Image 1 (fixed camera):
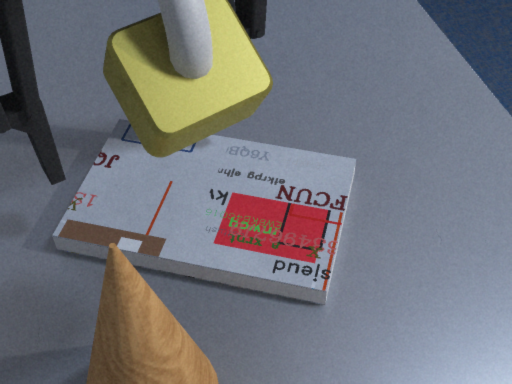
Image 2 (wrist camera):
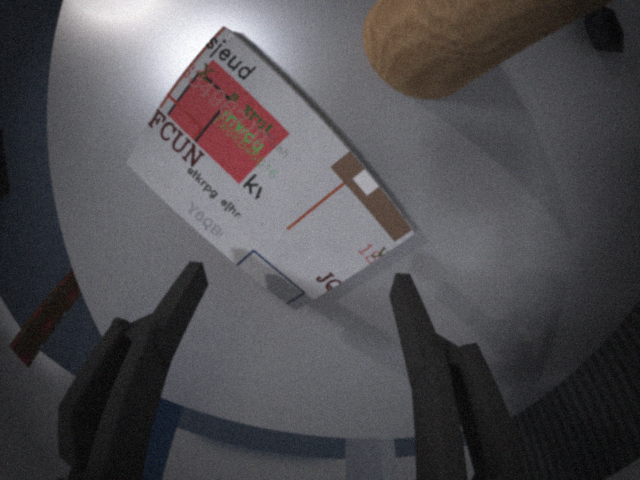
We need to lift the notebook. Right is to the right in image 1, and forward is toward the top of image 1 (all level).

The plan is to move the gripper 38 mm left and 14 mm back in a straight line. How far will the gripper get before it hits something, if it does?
All the way
